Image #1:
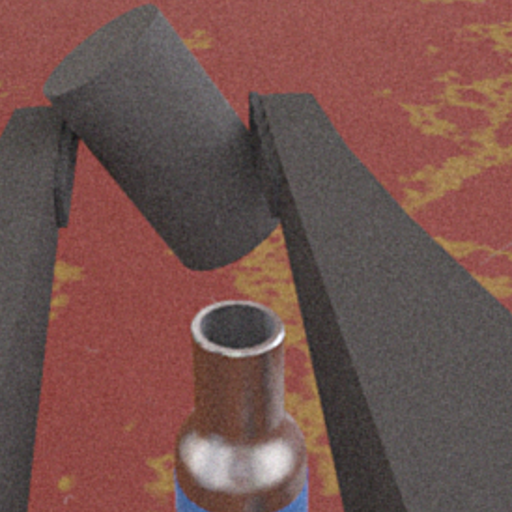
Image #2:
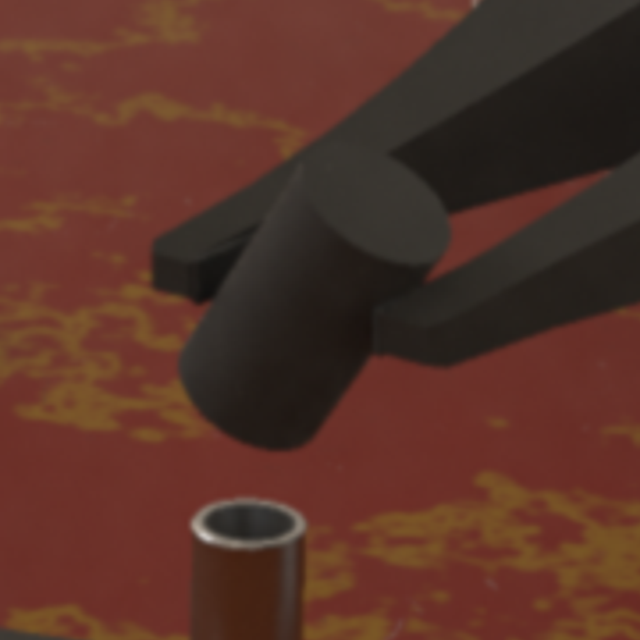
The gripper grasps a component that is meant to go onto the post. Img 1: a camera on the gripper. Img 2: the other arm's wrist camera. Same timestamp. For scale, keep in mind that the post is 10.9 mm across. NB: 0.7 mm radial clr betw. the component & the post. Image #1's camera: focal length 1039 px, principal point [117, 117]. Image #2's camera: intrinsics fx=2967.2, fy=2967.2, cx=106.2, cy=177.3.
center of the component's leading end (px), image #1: [235, 224]
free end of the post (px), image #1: [237, 325]
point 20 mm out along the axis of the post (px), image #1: [233, 173]
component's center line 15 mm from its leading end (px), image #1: [158, 125]
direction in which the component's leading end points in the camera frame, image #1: [0.59, 0.74, 0.31]
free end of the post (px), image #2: [249, 522]
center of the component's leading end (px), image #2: [248, 392]
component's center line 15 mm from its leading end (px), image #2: [321, 283]
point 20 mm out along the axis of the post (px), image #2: [254, 324]
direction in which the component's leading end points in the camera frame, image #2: [-0.41, 0.70, 0.59]
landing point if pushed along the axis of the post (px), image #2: [245, 523]
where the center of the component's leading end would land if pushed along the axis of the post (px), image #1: [238, 323]
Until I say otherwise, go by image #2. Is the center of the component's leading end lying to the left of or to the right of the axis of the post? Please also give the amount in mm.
0 mm
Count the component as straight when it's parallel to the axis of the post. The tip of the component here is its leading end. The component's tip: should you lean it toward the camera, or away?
toward
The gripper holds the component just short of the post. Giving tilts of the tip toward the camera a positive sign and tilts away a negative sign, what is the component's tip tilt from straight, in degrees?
-21.1°
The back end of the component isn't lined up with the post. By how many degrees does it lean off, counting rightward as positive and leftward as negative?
+25.3°
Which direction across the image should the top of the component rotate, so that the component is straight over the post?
Left
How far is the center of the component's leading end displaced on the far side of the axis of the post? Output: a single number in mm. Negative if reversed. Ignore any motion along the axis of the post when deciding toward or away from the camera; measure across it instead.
0
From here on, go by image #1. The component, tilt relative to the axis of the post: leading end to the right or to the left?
right
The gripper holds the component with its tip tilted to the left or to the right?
The tip is tilted to the right.
